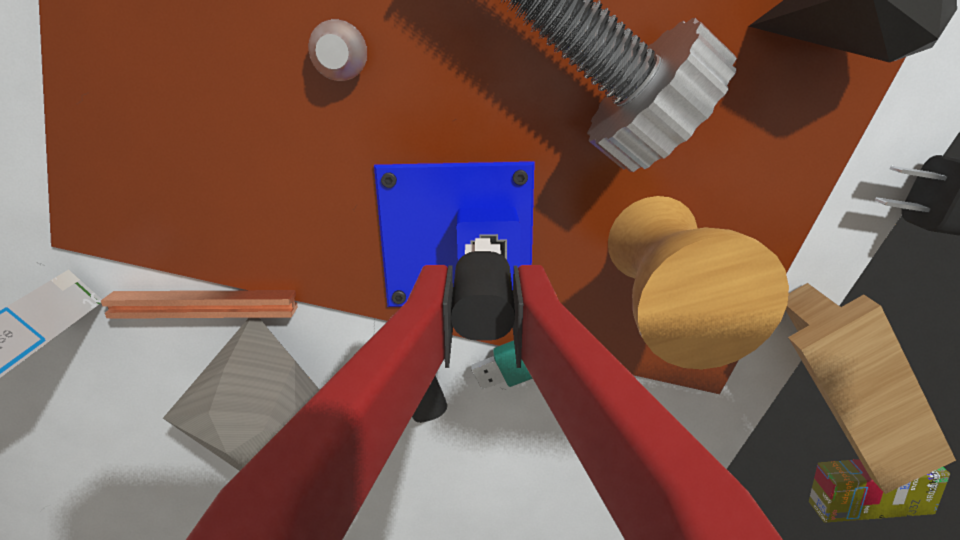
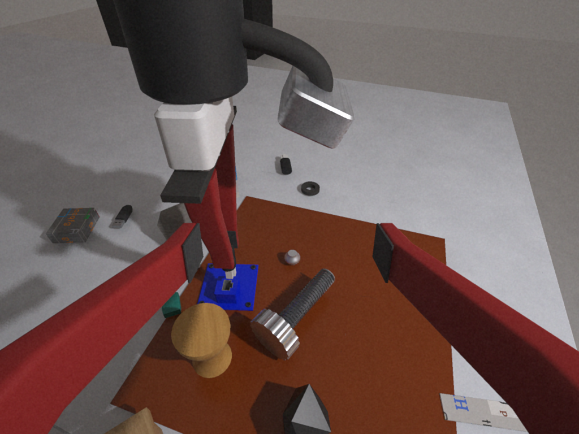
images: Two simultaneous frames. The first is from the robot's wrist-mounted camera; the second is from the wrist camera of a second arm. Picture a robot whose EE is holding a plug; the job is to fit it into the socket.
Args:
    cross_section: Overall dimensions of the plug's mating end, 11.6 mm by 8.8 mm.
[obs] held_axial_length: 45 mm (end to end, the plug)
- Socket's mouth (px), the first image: (488, 250)
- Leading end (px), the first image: (482, 253)
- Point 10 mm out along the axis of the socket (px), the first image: (489, 261)
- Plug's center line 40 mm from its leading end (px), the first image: (482, 308)
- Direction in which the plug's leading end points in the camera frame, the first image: [0.00, -0.40, 0.92]
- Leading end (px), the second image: (230, 274)
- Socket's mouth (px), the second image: (226, 285)
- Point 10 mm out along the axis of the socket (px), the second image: (225, 279)
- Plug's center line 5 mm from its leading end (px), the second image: (230, 271)
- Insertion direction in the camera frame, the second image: [-0.01, 0.72, 0.70]
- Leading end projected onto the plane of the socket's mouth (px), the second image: (232, 283)
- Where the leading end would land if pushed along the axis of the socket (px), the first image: (481, 236)
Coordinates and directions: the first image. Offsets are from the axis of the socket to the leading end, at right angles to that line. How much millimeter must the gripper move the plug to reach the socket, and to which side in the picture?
2 mm to the right
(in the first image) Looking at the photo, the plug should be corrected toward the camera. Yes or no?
No
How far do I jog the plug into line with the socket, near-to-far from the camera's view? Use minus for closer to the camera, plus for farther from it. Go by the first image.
+6 mm
